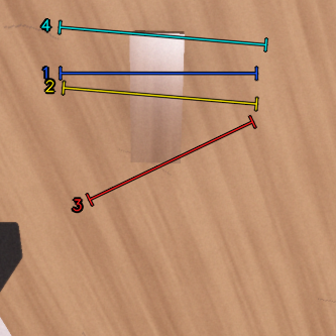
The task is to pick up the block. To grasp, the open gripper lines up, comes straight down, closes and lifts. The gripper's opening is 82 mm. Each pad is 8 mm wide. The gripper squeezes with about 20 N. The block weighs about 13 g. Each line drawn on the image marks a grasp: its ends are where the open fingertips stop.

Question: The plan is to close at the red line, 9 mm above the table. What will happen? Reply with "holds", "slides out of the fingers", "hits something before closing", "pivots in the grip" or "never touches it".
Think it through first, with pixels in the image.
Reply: Open fingertips: (89, 199) and (252, 121)
Way in: clear.
The fingers overlap it by 11 mm from their tips.
They meet a corner or a slope.
That's too steep for friction to hold.
Answer: slides out of the fingers
